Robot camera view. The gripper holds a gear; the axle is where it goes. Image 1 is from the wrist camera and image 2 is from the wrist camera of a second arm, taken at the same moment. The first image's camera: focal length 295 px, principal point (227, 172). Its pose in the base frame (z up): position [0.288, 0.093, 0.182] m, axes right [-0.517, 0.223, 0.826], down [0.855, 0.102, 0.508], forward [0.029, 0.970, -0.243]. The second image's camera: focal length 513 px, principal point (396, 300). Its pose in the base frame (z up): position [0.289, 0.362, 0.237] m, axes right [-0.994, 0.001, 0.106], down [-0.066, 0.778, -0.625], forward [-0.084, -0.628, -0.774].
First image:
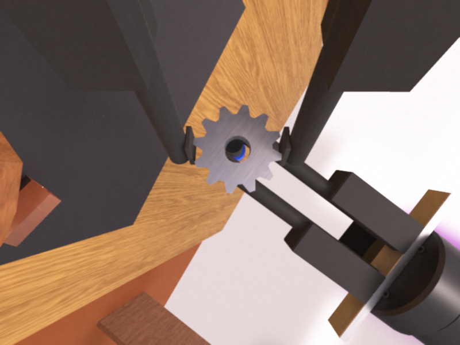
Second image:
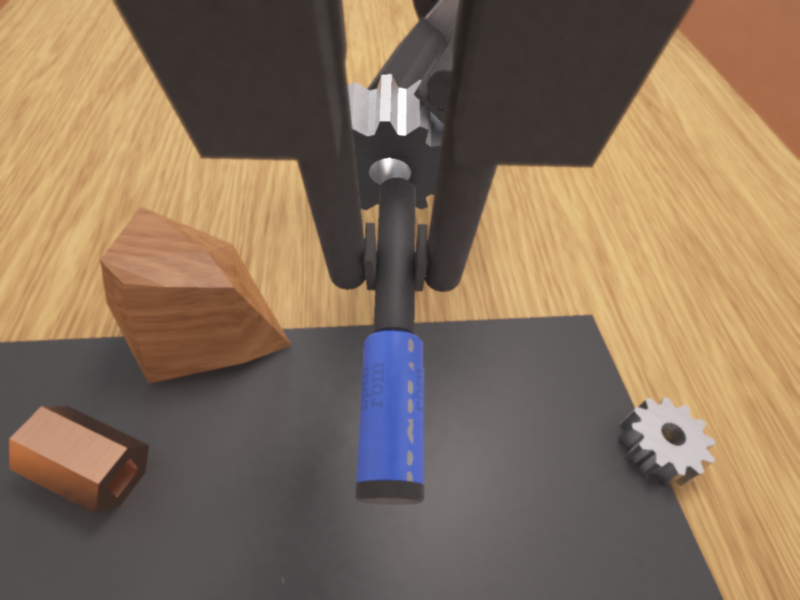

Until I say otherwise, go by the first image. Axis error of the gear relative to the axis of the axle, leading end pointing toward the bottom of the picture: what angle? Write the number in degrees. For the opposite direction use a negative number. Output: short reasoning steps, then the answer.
Leading end at (237, 151)
10 mm back along its center line: (237, 150)
If it were straight, that would be at (237, 149)
The difference has a component of 0.2 px toward the bottom of the picture
At about 2.1 px/mm, that's 0.2 / 2.1 = 0.1 mm
Its tail end leans asin(0.1 / 10) = 1° that way, so its leading end points toward the top of the picture
So: -1
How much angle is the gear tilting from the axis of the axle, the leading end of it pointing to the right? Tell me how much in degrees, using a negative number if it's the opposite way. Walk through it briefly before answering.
Leading end at (237, 151)
10 mm back along its center line: (237, 150)
If it were straight, that would be at (237, 149)
The difference has a component of 0.2 px to the right
At about 2.1 px/mm, that's 0.2 / 2.1 = 0.1 mm
Its tail end leans asin(0.1 / 10) = 1° that way, so its leading end points to the left
So: -1
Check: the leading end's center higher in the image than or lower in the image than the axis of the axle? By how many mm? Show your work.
Leading end at (237, 151), axle at (232, 142)
Gap along the axis ≈ 0.5 mm
Pushed straight on, it lands at (237, 151)
Its miss has a component of 9.1 px toward the bottom of the picture
Scale that way ≈ 1.96 px/mm
Offset = 9.1 / 1.96 = 4.6 mm
So: 4.6 mm lower
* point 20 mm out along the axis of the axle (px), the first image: (231, 137)
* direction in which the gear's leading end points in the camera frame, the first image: [0.03, -0.02, 1.00]
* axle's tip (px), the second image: (397, 185)
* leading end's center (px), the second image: (389, 173)
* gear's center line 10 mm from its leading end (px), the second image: (390, 147)
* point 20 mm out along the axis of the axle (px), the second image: (398, 135)
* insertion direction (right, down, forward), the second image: [-0.02, 0.89, -0.45]
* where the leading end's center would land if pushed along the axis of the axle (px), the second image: (389, 174)
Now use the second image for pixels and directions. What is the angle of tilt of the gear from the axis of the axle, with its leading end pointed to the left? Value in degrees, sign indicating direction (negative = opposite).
0
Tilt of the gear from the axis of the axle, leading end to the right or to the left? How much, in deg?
0 degrees
